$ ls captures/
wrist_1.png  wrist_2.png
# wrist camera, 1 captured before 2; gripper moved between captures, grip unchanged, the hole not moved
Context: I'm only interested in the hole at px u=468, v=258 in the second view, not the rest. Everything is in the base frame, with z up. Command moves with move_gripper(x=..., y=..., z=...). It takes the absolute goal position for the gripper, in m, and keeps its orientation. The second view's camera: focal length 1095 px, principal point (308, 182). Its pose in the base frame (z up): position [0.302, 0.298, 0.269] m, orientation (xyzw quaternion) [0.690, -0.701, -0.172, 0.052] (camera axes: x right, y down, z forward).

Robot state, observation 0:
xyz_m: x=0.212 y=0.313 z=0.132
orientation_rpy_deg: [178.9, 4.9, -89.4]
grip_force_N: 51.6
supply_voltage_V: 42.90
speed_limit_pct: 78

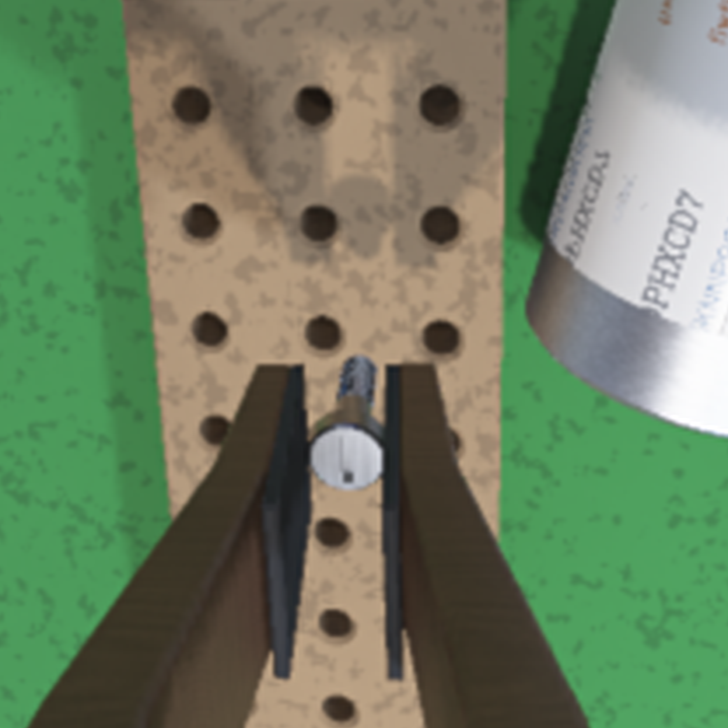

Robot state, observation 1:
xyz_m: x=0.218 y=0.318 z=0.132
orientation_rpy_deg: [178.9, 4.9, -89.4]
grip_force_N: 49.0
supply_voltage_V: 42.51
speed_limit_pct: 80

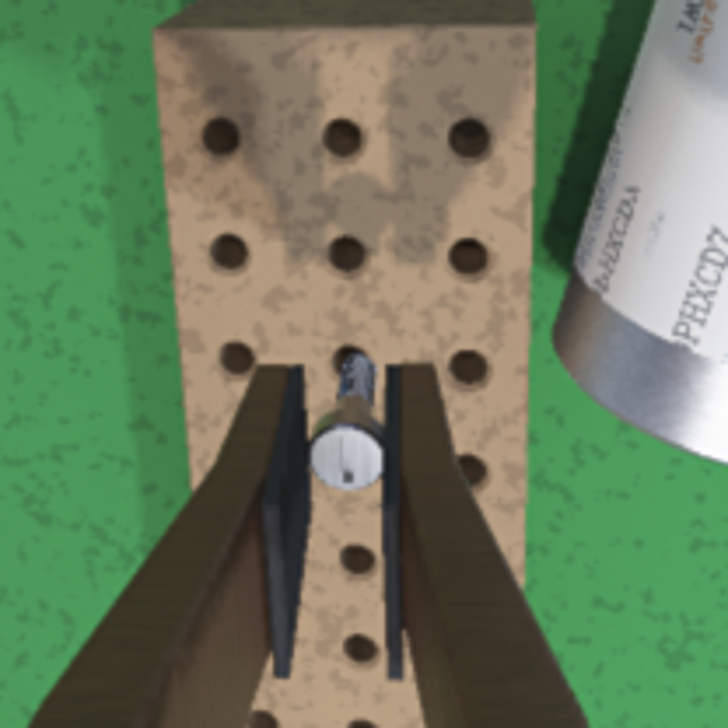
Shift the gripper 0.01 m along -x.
move_gripper(x=0.208, y=0.318, z=0.132)
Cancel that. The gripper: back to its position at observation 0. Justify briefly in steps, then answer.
Now at x=0.218 y=0.318 z=0.132
Move by x=-0.006 y=-0.005 z=0.000
x: 0.218 - 0.006 = 0.212
y: 0.318 - 0.005 = 0.313
z: 0.132 + 0.000 = 0.132
Final answer: move_gripper(x=0.212, y=0.313, z=0.132)
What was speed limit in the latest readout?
80%
